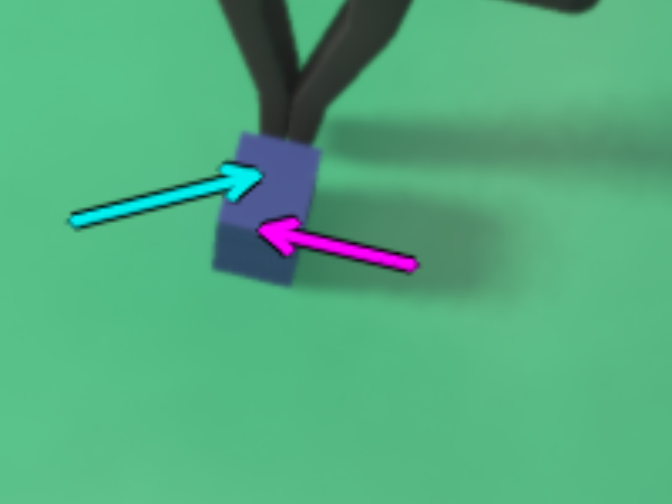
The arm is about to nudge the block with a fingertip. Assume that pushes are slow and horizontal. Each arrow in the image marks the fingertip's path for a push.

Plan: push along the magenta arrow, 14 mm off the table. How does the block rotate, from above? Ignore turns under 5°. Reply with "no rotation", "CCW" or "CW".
CW
